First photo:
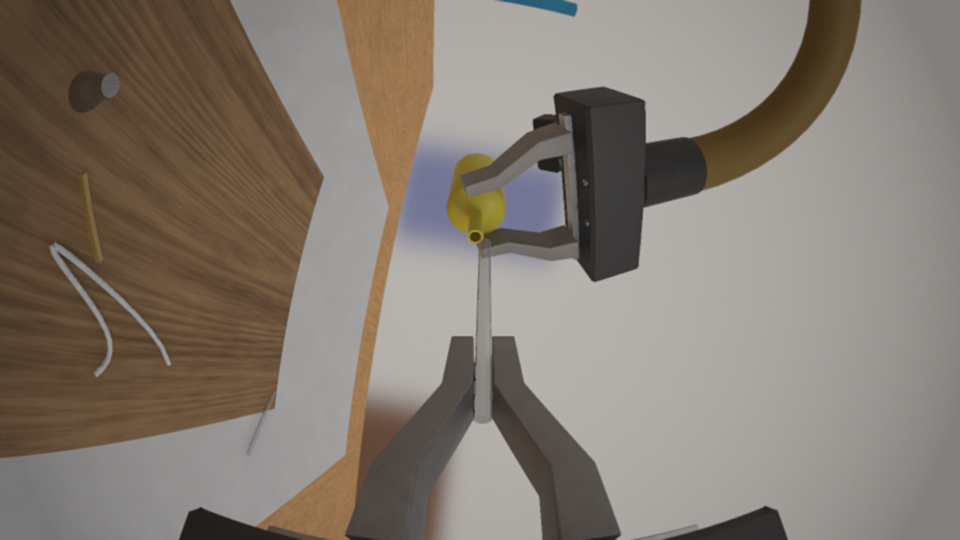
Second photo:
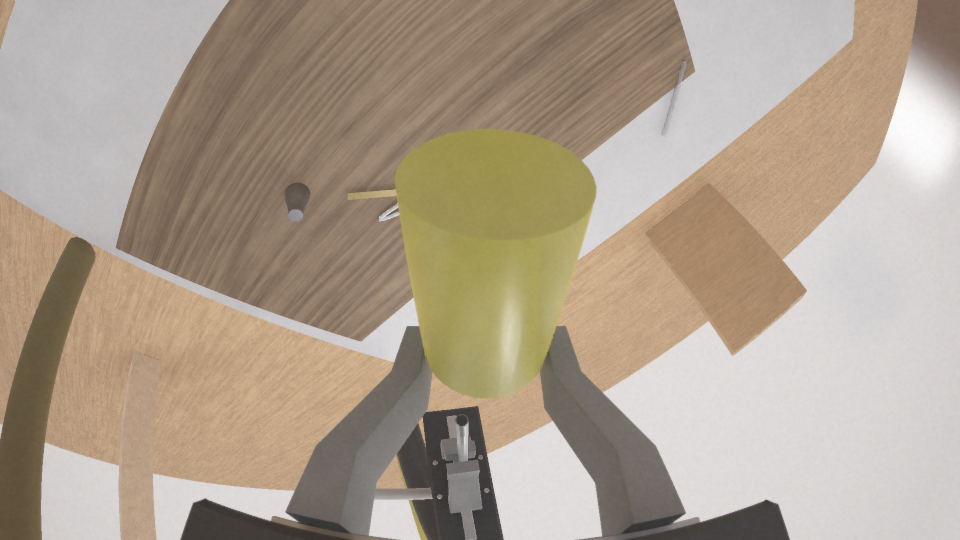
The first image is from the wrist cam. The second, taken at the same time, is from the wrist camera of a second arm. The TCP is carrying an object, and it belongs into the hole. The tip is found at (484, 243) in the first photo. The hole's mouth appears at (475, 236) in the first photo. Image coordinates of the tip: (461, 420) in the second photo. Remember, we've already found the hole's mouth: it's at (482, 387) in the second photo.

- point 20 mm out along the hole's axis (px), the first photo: (474, 253)
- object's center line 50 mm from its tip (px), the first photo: (484, 296)
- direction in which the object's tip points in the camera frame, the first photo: [0.02, -0.58, 0.82]
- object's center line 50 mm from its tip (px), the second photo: (462, 444)
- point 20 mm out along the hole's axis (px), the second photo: (481, 402)
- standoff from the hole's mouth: 25.9 mm
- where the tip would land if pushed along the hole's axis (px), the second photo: (460, 402)
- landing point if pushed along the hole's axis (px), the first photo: (484, 222)
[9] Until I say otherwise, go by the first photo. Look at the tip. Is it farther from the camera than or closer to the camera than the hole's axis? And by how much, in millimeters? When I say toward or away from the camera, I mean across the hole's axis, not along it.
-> closer, 11.0 mm
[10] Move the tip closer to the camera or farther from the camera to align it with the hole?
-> farther
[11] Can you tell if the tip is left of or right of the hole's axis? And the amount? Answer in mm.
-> right, 5.9 mm
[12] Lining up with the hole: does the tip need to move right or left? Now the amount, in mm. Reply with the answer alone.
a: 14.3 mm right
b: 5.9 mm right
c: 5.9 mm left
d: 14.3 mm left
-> c
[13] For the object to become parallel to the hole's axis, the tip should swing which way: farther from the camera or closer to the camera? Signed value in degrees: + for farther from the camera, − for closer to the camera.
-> 0
